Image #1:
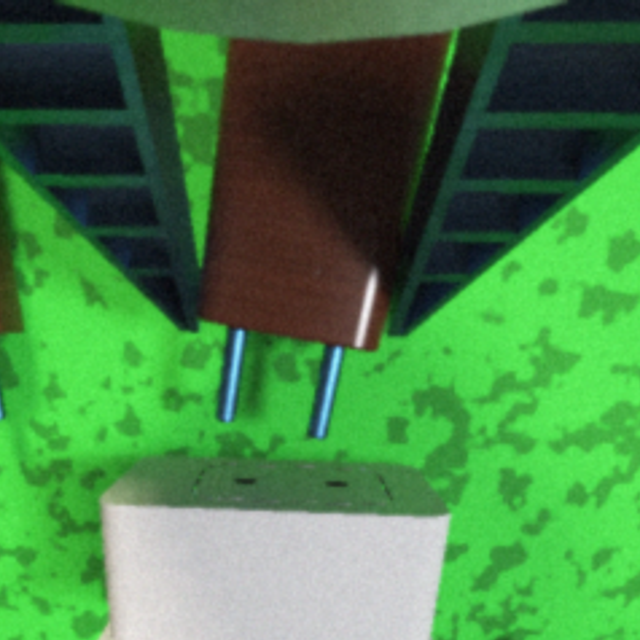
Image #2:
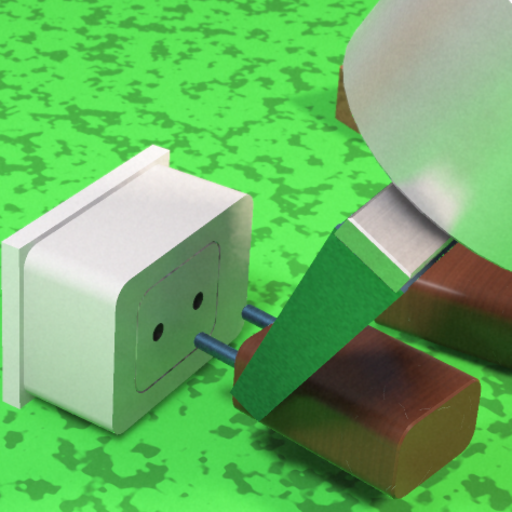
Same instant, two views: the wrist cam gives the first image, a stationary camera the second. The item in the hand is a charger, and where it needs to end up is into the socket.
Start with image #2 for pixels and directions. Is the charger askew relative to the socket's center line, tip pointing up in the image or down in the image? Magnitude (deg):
up, 5 degrees
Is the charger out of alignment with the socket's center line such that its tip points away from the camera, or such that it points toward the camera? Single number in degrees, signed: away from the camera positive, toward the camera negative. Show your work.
If it were straight, the charger would be seen about 65° from end-on
It's seen about 59° from end-on
Its back end leans 65 - 59 = 6° toward the camera, so its tip points away from the camera
=> 6
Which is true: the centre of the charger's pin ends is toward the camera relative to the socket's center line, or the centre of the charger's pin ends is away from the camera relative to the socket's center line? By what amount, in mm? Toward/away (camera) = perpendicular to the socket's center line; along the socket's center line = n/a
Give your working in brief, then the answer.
Image #2: tip at (222, 324), socket at (178, 316)
Image #1: tip at (270, 429), socket at (290, 482)
Let g be the gap along the axis, d the offset away from image #2's camera, and s the offset downward in image #2
s ≈ -2.2 mm
In image #2 it looks 11.3 mm out along the axis: 0.9 g + 0.44 d = 11.3
In image #1 it looks -4.7 mm across the axis (right is positive): -0.8 d + 0.6 s = -4.7
Solving: g = 10.5 mm, d = 4.2 mm
=> away, 4.2 mm
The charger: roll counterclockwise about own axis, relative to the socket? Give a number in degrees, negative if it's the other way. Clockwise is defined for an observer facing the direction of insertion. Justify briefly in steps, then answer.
Across its tip, its midline runs from (221, 331) to (222, 318)
Matched to the socket, that would run from (221, 331) to (222, 318)
So it's rolled about 0°
=> 0
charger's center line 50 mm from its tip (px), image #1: (323, 126)
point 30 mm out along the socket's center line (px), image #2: (279, 357)
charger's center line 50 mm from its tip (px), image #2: (383, 410)
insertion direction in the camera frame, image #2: [-0.77, -0.26, 0.59]
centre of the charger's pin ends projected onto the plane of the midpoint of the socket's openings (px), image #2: (188, 311)
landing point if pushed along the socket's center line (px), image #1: (268, 480)
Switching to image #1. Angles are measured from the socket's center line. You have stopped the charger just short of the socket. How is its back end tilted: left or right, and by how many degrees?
Right, 8°
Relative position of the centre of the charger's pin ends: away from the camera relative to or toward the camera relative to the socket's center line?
away
